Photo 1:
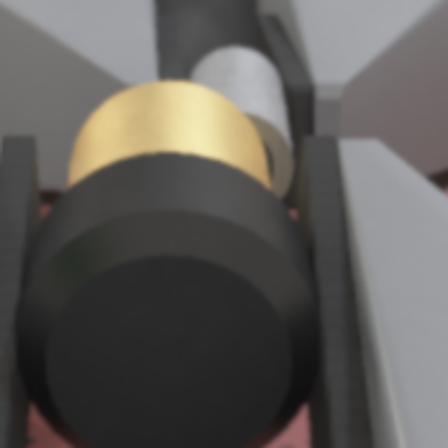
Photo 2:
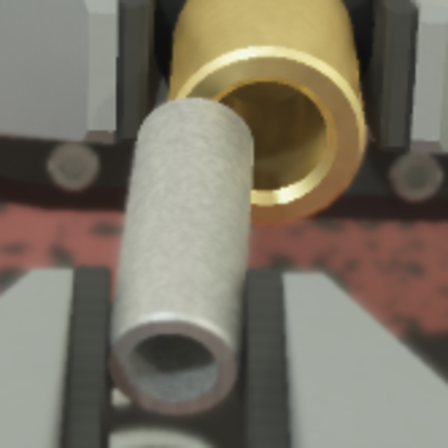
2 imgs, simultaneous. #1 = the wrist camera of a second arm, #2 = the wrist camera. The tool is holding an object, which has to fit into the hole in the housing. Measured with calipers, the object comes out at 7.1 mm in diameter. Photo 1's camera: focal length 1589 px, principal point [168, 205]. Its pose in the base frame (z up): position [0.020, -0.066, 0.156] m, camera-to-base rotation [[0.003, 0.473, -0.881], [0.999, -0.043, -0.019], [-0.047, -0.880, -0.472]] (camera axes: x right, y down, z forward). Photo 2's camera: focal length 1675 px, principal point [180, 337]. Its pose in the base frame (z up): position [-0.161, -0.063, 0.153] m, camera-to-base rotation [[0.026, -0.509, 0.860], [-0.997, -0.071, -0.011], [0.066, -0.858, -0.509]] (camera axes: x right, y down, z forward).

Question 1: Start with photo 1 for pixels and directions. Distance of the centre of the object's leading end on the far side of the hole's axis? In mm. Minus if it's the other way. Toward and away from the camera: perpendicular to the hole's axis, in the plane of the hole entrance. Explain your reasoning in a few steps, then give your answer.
Photo 1: tip at [236, 166], hole at [168, 171]
Photo 2: tip at [195, 147], hole at [265, 142]
Let g be the gap along the axis, d the offset away from photo 1's camera, and s the offset to the right in photo 1
s ≈ 4.2 mm
In photo 1 it looks 0.3 mm out along the axis: 0.39 g - 0.92 d + 0.05 s = 0.3
In photo 2 it looks 0.2 mm out along the axis: 0.47 g + 0.88 d - 0.11 s = 0.2
Solving: g = 0.9 mm, d = 0.3 mm
Answer: 0.3
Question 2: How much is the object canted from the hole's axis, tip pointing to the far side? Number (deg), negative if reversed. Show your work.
Tip at [236, 166]
10 mm back along its center line: [235, 126]
If it were straight, that would be at [230, 109]
The difference has a component of 16.4 px to the far side
At about 13.62 px/mm, that's 16.4 / 13.62 = 1.2 mm
Its tail end leans asin(1.2 / 10) = 7° that way, so its tip points to the near side
Answer: -7
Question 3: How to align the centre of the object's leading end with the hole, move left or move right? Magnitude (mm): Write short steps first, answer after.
Tip at [236, 166], hole at [168, 171]
Gap along the axis ≈ 0.9 mm
Pushed straight in, it lands at [237, 171]
Its miss has a component of 68.3 px right
Scale that way ≈ 16.09 px/mm
Offset = 68.3 / 16.09 = 4.2 mm
Answer: left, 4.2 mm
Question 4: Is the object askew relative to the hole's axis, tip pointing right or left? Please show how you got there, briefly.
Tip at [236, 166]
10 mm back along its center line: [235, 126]
If it were straight, that would be at [230, 109]
The difference has a component of 4.0 px right
At about 14.6 px/mm, that's 4.0 / 14.6 = 0.3 mm
Its tail end leans asin(0.3 / 10) = 2° that way, so its tip points left
Answer: left
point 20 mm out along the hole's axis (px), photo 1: [168, 64]
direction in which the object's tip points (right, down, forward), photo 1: [-0.03, 0.30, -0.95]
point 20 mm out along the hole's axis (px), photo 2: [270, 328]
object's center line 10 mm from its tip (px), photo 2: [184, 250]
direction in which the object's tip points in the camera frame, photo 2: [0.07, -0.66, 0.75]
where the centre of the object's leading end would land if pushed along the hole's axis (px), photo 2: [195, 140]
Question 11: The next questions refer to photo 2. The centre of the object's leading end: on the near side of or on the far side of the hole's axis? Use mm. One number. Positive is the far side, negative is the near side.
0.0
